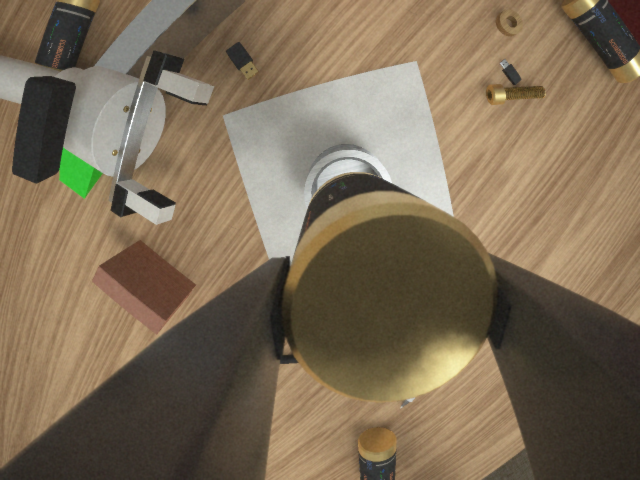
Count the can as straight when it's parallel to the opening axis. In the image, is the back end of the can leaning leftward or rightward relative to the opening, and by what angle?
Rightward, 2°
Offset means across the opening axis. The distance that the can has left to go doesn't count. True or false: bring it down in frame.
True
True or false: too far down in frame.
False
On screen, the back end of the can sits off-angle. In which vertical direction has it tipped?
Up
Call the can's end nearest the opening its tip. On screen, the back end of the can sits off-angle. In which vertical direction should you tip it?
Down
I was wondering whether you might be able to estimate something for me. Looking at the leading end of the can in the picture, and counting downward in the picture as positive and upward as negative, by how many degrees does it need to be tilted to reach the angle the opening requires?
-3°
